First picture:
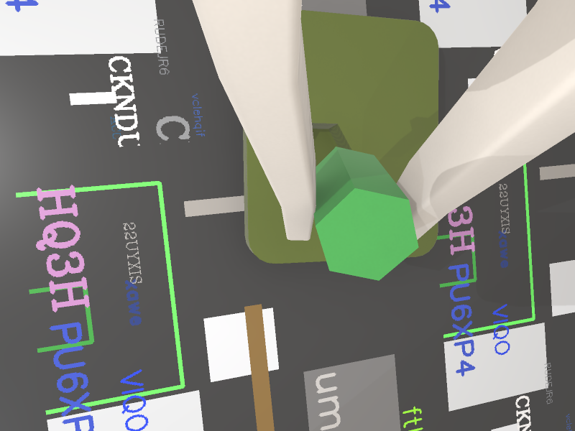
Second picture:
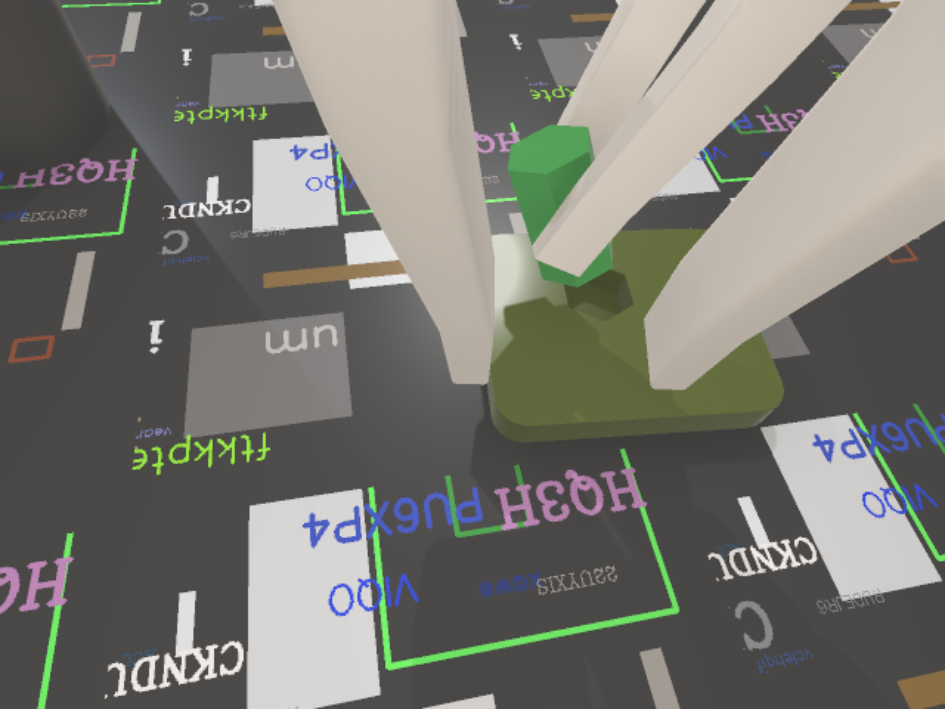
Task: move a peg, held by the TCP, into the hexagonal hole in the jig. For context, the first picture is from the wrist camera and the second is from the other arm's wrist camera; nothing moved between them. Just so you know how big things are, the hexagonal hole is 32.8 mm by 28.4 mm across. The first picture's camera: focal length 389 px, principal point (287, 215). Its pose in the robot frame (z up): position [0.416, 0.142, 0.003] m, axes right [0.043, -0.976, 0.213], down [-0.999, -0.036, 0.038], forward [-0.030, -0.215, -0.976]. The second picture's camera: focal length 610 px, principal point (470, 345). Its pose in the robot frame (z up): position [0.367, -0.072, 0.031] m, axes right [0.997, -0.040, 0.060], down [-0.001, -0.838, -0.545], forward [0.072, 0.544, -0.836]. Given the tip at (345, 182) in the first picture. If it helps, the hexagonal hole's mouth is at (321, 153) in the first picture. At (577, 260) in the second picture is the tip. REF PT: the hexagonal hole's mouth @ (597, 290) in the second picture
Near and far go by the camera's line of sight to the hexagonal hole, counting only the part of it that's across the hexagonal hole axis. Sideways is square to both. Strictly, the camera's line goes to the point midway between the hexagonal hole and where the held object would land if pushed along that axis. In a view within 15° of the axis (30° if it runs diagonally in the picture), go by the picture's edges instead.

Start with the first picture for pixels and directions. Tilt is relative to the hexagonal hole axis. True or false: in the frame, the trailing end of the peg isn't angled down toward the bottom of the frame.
False
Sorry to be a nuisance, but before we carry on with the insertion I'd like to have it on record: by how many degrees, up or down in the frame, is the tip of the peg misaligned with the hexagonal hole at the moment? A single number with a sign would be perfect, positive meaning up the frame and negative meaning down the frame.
+17°
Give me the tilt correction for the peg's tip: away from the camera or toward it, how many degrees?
Toward the camera, 18°
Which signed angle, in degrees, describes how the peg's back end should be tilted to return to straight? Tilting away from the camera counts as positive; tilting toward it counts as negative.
+18°
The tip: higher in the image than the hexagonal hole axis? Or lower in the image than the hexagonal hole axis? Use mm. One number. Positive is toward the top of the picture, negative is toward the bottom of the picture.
-14.8
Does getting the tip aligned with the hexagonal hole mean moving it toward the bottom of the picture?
No
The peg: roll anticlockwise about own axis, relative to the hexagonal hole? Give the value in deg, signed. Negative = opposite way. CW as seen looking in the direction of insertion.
-11
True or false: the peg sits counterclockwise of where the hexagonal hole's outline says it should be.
False.
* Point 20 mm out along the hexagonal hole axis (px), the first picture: (335, 148)
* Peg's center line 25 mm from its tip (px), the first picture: (354, 205)
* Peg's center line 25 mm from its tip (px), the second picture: (564, 208)
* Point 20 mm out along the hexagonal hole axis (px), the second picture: (609, 259)
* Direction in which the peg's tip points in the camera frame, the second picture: [0.32, 0.66, 0.68]
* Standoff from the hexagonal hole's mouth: 23.8 mm
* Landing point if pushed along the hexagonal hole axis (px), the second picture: (565, 297)
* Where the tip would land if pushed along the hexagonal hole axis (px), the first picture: (327, 184)
